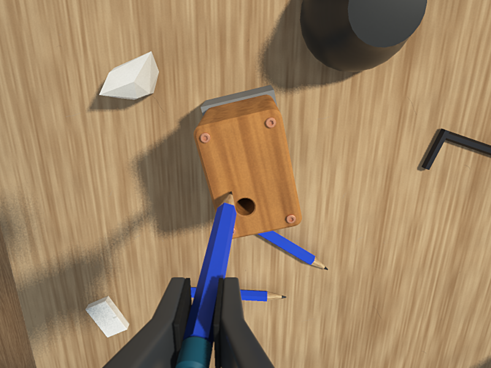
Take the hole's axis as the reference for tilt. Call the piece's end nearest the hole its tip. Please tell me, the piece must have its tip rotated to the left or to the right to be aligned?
To the left.
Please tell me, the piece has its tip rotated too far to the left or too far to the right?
Too far to the right.
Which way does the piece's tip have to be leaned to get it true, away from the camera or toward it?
Away
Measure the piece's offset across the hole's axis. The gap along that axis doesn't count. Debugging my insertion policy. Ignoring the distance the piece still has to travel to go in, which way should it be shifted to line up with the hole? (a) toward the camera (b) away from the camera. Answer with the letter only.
b
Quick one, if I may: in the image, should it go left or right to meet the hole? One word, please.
right
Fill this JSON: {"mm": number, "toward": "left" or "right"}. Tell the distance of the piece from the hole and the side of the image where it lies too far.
{"mm": 7.1, "toward": "left"}
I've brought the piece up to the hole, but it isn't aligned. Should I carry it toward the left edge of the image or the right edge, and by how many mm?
The right edge, 7.1 mm
